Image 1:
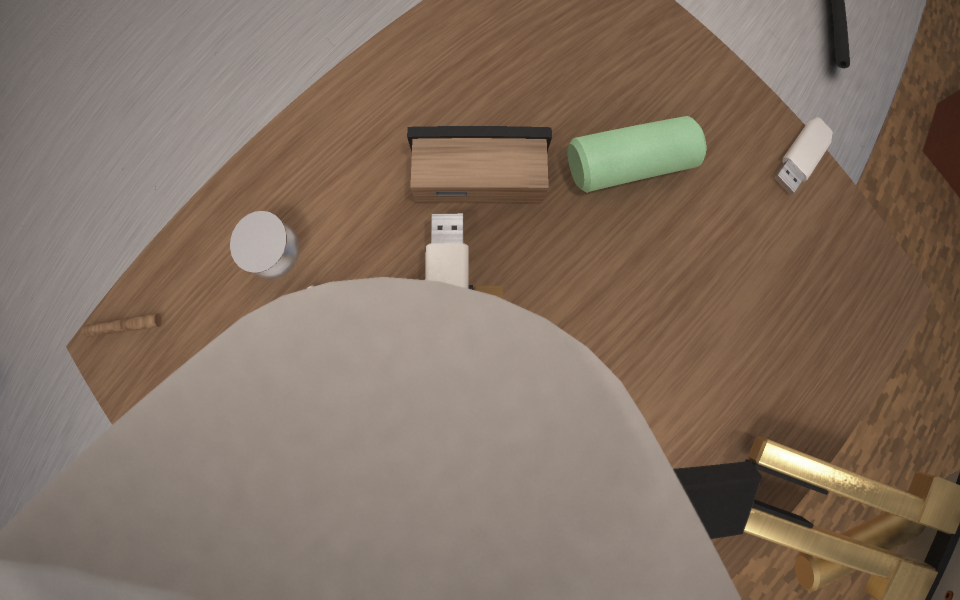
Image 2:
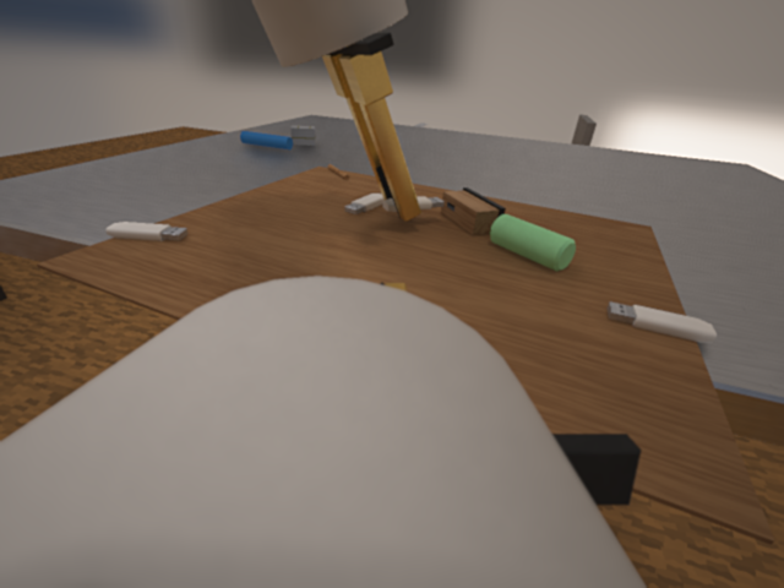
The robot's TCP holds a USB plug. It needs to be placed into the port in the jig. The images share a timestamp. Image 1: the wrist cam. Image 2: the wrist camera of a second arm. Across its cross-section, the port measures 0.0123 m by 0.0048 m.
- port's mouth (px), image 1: (451, 194)
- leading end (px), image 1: (447, 214)
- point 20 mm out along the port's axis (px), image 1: (450, 243)
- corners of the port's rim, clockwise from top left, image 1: (435, 192), (467, 192), (467, 195), (436, 196)
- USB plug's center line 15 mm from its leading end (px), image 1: (447, 253)
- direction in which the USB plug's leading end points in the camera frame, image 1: [0.00, -0.99, 0.13]
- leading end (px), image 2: (440, 202)
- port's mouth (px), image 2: (450, 206)
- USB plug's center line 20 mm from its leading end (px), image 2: (419, 203)
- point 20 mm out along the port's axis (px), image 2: (429, 207)
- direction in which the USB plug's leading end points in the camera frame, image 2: [0.92, -0.15, 0.36]
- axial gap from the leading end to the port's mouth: 10 mm
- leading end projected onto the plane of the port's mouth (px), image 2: (450, 201)
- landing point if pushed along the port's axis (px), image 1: (448, 190)

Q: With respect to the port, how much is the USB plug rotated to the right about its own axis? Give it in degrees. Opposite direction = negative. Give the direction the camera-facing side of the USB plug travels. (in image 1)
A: -0.3

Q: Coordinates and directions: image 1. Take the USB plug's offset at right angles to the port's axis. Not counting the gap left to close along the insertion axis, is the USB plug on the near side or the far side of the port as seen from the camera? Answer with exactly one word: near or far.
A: near

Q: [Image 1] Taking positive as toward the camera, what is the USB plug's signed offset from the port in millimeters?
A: +4 mm

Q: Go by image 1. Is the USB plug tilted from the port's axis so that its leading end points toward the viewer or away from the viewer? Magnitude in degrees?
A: 0.2 degrees away
